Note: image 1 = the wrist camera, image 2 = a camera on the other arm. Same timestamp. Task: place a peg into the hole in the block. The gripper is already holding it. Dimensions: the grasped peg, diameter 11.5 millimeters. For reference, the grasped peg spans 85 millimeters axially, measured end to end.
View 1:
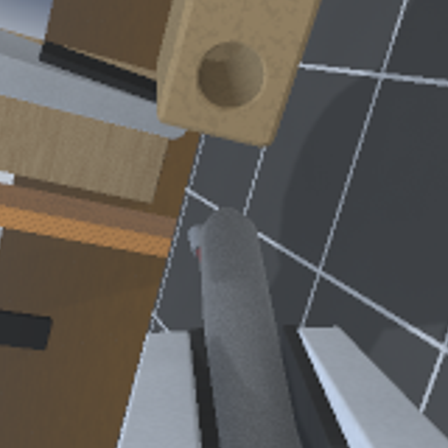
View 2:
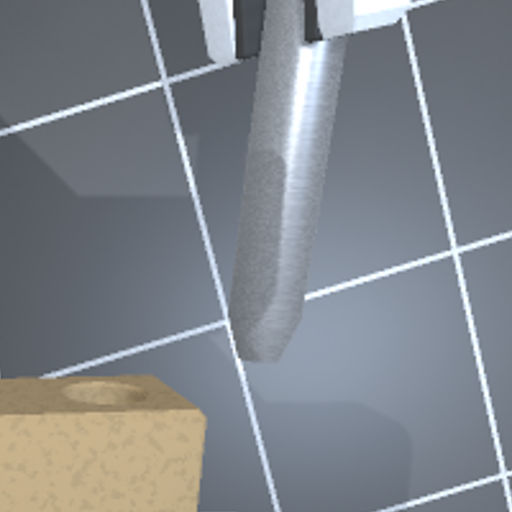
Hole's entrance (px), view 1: (231, 77)
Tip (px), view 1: (226, 221)
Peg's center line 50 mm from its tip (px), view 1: (245, 375)
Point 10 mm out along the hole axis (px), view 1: (236, 94)
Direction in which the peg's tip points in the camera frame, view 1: [0.00, -0.51, 0.86]
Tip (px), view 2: (258, 358)
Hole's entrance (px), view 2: (105, 392)
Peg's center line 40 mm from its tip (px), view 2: (295, 93)
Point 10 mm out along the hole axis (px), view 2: (108, 328)
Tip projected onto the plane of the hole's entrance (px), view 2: (255, 377)
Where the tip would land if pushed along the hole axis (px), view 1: (224, 214)
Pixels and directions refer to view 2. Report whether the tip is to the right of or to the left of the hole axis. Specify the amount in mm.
Right, 23.4 mm
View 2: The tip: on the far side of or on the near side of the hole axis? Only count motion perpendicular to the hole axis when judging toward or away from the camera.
Far side
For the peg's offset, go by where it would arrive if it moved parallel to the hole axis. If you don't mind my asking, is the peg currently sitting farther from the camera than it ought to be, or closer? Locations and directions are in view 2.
farther
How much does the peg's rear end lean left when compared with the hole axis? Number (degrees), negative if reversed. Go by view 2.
-1
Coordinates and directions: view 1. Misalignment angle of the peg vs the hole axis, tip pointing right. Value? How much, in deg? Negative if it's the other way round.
1
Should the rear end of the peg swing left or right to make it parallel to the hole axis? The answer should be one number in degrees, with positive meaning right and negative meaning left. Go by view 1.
1
